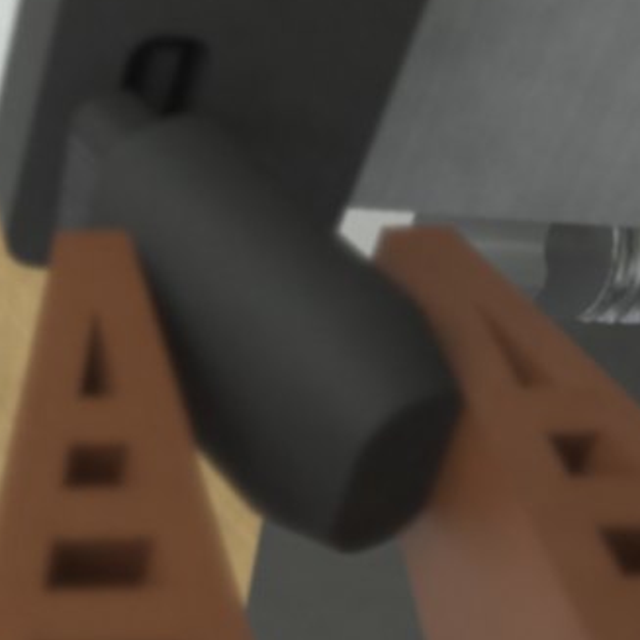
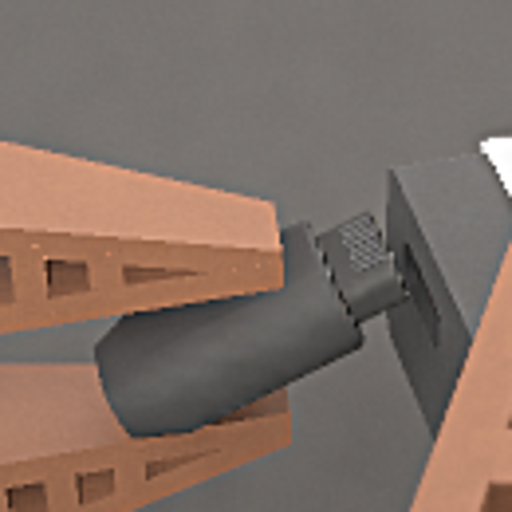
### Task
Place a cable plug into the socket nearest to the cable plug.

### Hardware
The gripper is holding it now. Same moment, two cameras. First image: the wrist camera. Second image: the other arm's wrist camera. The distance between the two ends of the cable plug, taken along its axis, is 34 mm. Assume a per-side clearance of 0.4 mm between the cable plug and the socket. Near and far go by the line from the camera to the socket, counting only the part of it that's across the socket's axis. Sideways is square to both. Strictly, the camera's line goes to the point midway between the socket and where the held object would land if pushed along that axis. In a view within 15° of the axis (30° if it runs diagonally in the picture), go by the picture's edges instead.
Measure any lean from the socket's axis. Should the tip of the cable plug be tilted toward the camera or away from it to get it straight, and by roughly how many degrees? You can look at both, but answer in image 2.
Away from the camera, 14°
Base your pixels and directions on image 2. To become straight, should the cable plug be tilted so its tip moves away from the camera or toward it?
It should be tilted so its tip moves away from the camera.
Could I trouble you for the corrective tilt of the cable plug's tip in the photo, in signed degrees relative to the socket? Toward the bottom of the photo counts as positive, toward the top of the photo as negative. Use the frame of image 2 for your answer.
+17°
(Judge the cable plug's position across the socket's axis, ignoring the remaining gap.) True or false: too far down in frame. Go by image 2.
False
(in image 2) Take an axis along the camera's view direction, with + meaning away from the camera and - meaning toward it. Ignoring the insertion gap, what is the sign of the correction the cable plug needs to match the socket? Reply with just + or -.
+
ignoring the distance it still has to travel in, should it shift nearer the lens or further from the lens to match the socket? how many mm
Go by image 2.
further from the lens, 1 mm
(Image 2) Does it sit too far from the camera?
No.
